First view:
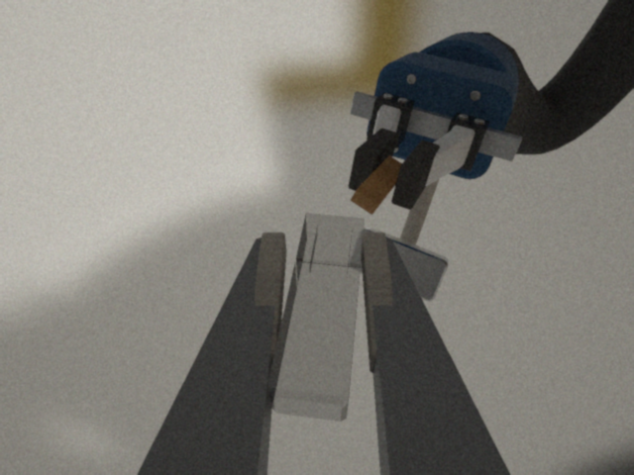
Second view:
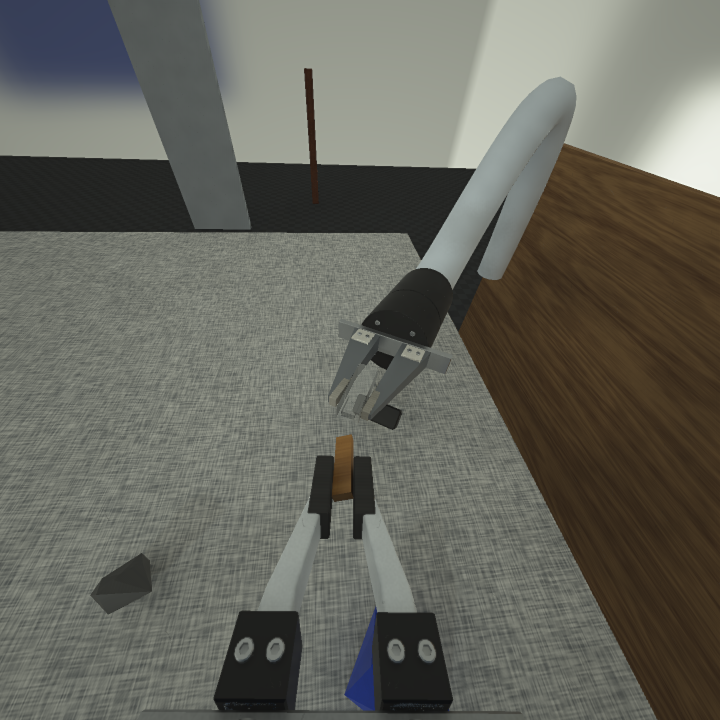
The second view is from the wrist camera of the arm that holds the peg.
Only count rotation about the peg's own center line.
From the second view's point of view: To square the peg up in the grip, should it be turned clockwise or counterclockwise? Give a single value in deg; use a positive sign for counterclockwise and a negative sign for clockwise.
-15.9
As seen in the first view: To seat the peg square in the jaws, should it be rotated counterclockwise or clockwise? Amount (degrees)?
counterclockwise, 15.9°
